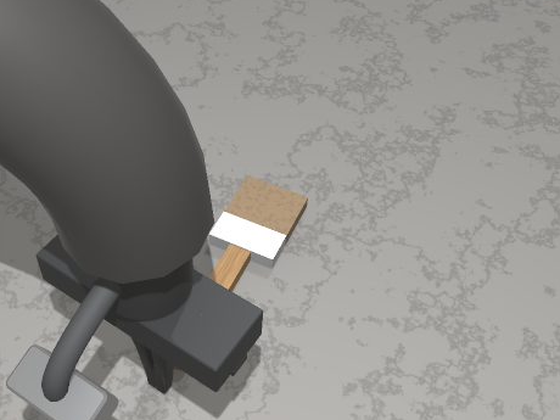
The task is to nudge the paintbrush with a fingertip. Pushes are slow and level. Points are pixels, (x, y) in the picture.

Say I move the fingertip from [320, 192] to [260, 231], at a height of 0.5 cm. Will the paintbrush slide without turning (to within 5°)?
Yes.

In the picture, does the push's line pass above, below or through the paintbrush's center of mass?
Through it

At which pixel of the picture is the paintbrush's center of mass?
[241, 249]

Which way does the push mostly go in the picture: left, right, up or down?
left
